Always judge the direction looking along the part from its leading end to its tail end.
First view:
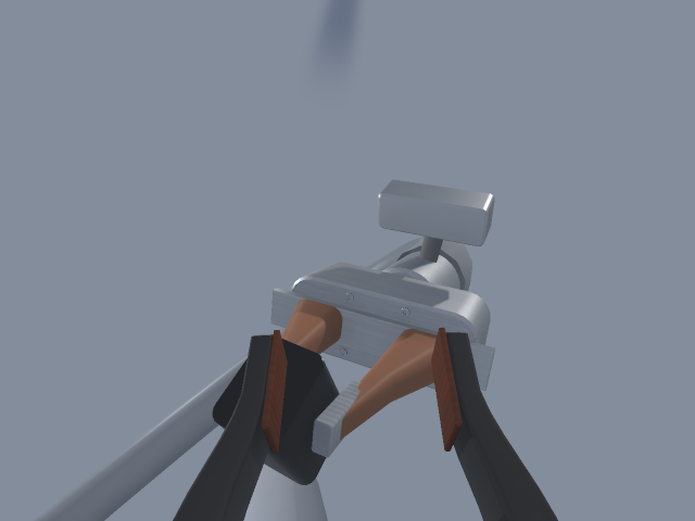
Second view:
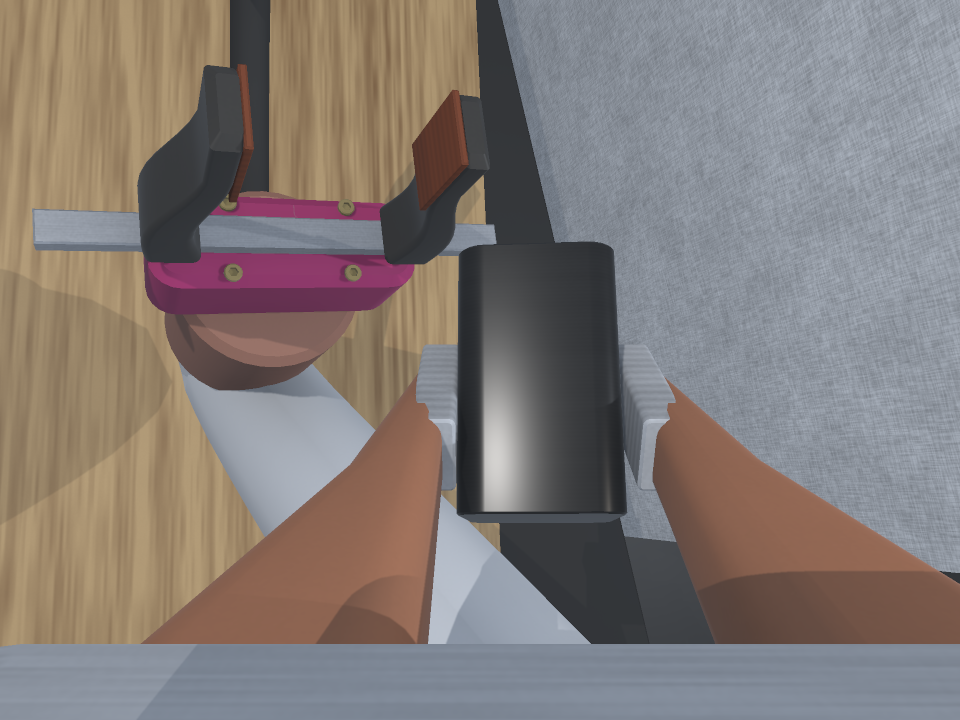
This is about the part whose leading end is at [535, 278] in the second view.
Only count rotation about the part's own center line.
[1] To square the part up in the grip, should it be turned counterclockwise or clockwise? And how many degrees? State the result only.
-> 4° counterclockwise
